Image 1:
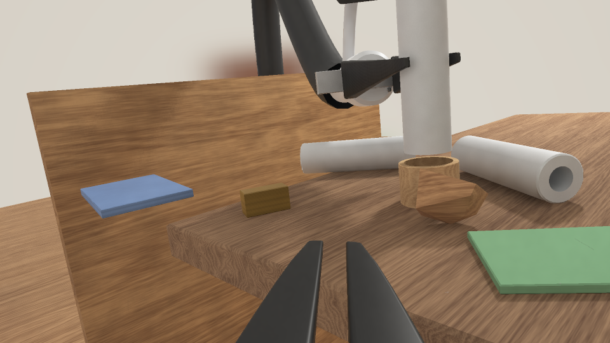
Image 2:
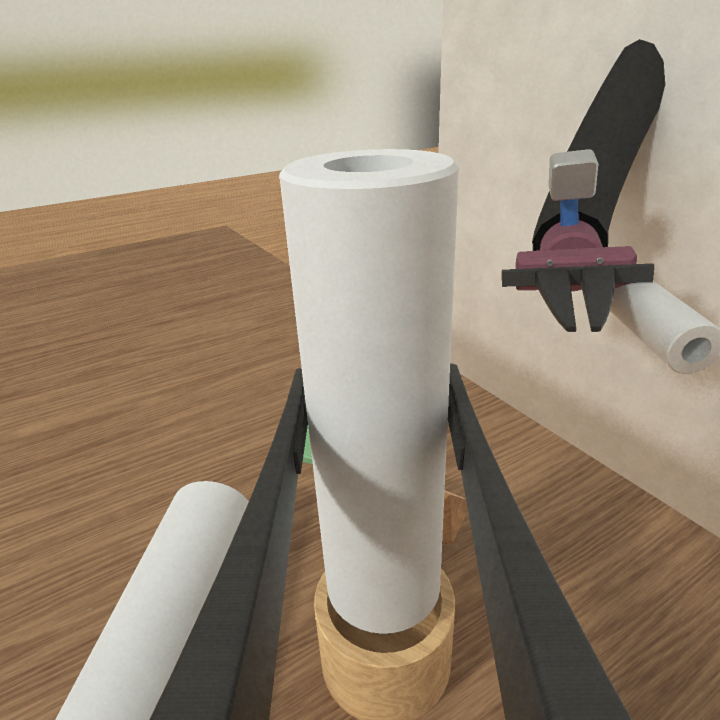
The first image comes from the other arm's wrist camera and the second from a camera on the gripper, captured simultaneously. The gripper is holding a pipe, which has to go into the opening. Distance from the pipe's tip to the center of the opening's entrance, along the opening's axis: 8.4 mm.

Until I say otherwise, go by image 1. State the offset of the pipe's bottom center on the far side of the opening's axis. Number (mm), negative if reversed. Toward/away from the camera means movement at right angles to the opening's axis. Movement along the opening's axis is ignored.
+0.1
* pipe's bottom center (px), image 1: (427, 150)
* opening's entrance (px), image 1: (428, 161)
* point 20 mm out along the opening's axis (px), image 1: (426, 136)
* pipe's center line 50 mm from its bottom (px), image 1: (424, 85)
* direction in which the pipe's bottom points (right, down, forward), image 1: [0.10, 0.98, 0.19]
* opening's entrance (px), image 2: (384, 597)
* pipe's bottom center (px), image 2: (383, 579)
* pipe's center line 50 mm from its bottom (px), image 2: (378, 458)
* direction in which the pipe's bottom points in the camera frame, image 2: [0.05, 0.87, 0.49]
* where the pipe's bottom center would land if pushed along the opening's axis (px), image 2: (383, 597)
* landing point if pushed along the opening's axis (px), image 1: (428, 161)
